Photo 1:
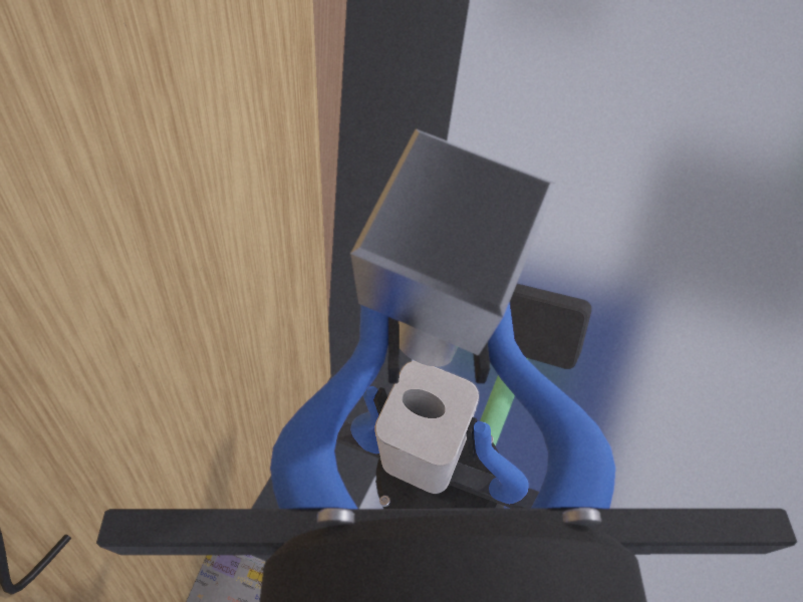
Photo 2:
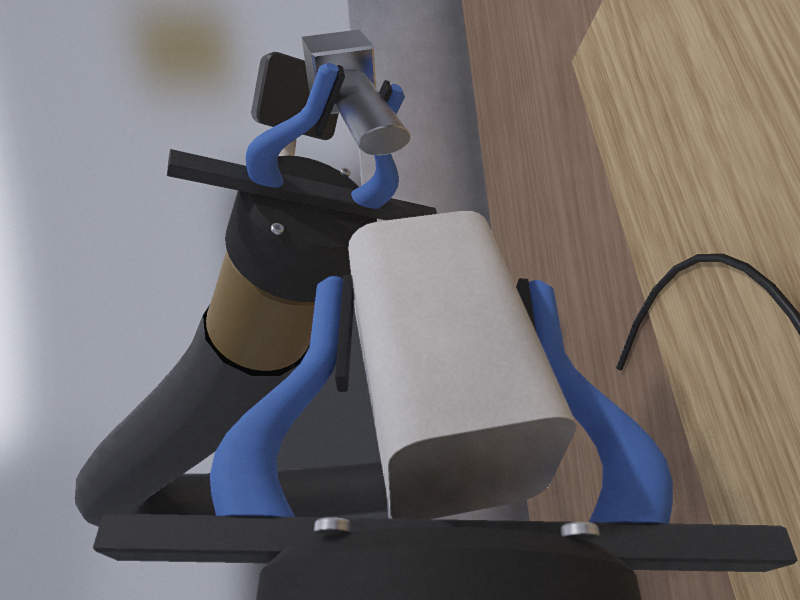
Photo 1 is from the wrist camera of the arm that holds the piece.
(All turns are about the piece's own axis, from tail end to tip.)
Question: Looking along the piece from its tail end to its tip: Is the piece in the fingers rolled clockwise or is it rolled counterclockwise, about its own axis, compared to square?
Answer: clockwise
